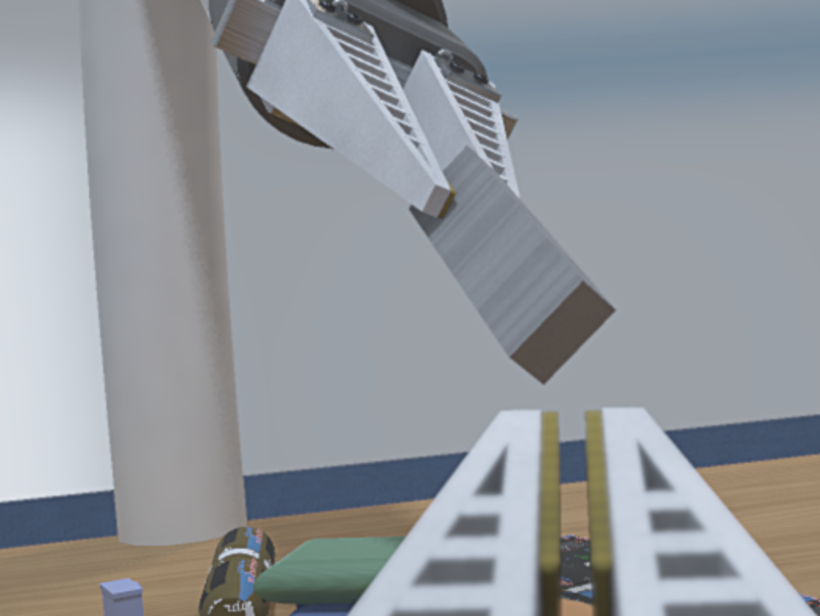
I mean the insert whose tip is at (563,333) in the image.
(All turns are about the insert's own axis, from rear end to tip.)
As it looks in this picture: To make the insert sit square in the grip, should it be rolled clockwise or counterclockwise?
Counterclockwise

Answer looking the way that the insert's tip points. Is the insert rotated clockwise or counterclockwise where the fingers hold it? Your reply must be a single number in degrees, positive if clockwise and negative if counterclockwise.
-17
